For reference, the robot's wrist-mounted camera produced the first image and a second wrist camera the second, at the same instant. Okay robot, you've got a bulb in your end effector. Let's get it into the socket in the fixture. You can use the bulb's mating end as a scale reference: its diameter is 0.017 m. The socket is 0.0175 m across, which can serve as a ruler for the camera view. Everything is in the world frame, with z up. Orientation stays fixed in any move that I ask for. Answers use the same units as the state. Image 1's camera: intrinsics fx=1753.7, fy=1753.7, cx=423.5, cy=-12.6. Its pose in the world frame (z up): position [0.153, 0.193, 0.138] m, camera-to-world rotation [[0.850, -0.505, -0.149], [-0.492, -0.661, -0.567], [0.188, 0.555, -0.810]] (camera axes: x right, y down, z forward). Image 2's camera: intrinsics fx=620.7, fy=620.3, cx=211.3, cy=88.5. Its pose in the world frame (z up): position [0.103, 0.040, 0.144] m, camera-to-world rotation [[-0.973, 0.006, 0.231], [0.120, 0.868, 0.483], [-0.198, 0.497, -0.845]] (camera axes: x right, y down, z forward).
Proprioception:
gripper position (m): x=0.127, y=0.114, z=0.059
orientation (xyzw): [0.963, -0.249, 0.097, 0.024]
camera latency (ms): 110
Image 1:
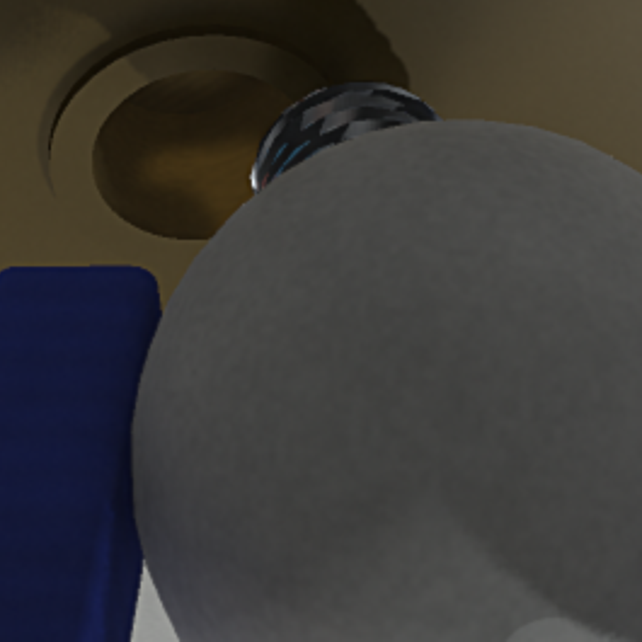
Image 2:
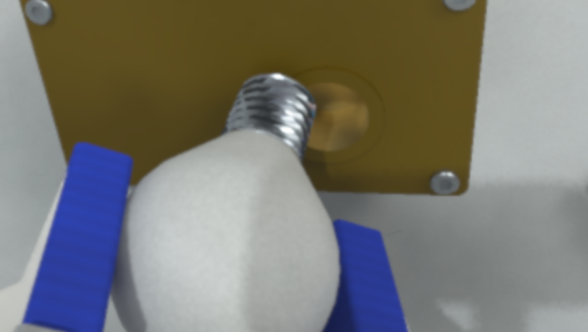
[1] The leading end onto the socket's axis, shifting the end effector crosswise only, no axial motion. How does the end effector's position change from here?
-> x=-0.010, y=0.006, z=0.000
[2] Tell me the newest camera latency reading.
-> 110 ms
